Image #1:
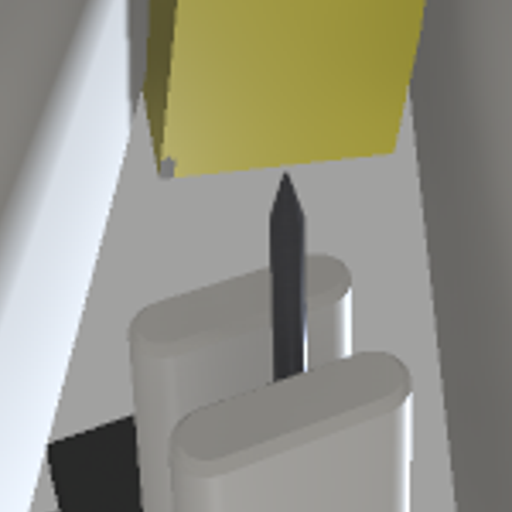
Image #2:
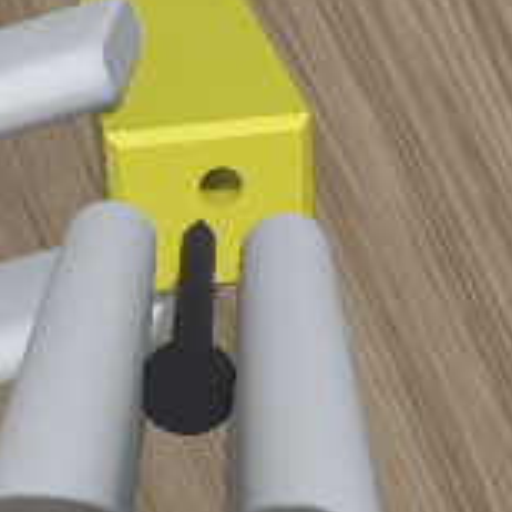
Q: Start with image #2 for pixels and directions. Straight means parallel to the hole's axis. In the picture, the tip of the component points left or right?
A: right
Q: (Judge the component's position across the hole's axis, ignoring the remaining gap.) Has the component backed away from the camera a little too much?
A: No
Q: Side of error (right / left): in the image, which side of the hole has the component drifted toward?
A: Left
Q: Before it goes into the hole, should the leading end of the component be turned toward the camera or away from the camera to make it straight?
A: toward
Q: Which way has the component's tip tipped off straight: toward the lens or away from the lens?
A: Away from the lens, by 8.0°.
